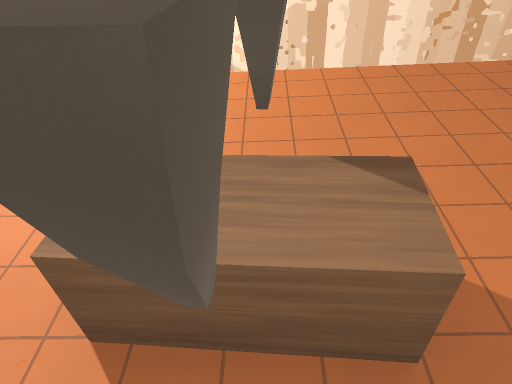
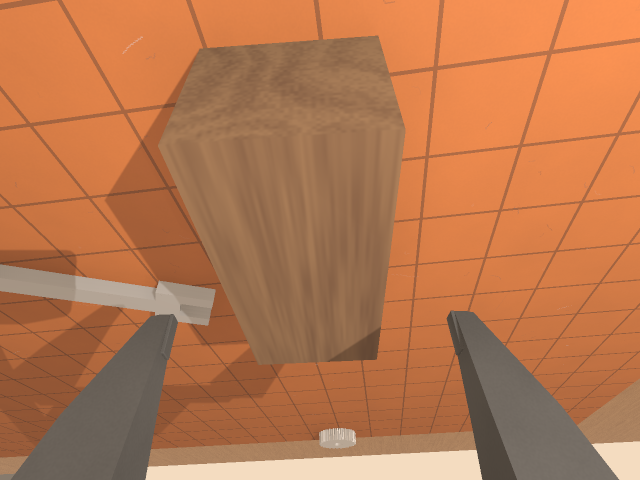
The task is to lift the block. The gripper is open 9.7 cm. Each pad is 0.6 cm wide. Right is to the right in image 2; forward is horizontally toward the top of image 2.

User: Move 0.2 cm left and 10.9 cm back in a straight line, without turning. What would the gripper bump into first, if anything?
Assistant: Nothing
